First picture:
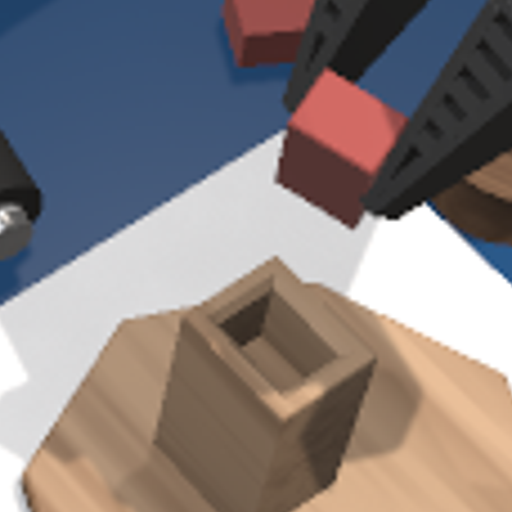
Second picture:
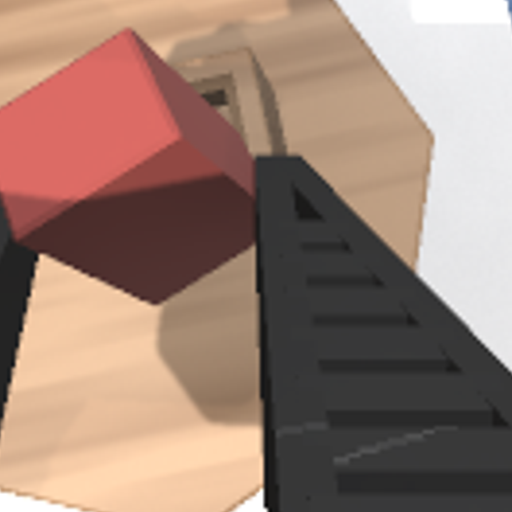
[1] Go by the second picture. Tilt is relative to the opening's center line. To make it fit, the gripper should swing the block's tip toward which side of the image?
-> Left
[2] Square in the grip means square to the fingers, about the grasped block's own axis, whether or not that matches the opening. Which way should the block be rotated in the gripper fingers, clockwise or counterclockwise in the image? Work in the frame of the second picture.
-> Clockwise
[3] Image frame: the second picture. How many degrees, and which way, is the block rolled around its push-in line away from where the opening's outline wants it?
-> 18° counterclockwise.
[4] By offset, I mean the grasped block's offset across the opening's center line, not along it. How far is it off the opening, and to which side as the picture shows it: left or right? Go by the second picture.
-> 8.2 mm to the right
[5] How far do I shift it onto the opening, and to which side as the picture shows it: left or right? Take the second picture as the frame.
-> 8.2 mm to the left
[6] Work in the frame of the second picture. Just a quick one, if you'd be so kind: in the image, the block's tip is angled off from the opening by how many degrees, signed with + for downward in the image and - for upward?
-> +12°
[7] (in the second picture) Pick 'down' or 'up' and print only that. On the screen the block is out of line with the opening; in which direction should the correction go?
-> up
